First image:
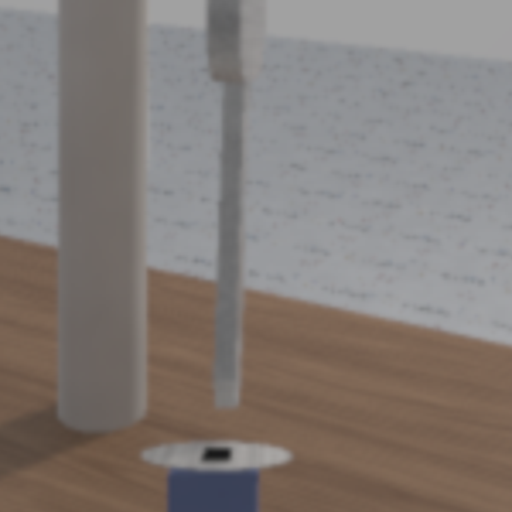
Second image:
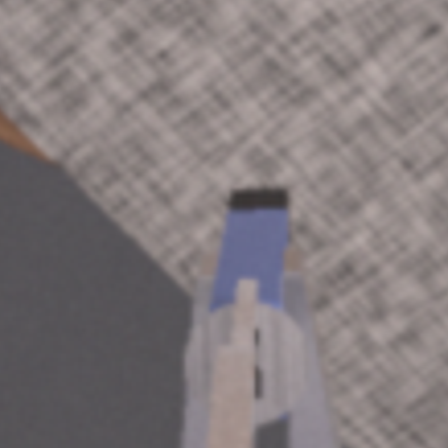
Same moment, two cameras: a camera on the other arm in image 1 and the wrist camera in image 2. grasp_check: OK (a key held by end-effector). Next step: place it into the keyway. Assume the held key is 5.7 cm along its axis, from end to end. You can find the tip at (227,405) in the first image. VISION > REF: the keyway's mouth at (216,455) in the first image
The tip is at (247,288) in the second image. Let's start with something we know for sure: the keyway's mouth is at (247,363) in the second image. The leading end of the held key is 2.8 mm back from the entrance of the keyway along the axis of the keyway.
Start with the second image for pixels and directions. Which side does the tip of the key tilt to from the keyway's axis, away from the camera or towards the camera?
Towards
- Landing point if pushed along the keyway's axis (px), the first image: (226,438)
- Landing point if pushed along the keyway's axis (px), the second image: (249,278)
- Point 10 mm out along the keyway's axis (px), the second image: (242,406)
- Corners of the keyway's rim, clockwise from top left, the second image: (233,328), (258,327), (261,399), (236,400)
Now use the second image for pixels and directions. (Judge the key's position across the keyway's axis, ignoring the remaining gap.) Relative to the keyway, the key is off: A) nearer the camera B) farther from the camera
A
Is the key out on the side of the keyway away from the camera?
No
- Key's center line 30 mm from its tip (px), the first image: (237,75)
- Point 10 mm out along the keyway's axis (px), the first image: (221,330)
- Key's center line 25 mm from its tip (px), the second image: (237,433)
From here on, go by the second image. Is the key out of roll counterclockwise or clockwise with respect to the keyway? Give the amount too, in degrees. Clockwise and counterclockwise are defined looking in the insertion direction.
Clockwise, 4°
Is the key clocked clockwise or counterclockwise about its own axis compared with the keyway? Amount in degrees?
Clockwise, 4°
